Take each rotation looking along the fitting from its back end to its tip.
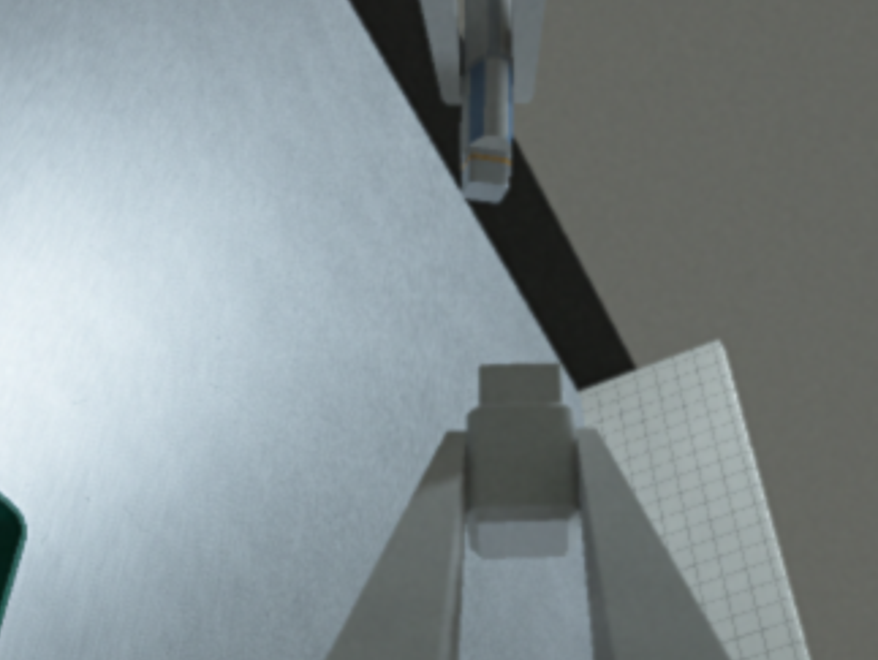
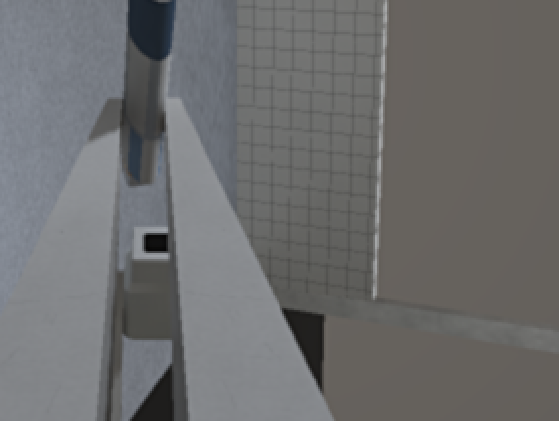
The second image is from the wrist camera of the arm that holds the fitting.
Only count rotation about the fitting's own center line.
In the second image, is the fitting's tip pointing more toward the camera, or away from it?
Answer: Away
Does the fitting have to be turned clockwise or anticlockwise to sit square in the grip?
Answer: Clockwise
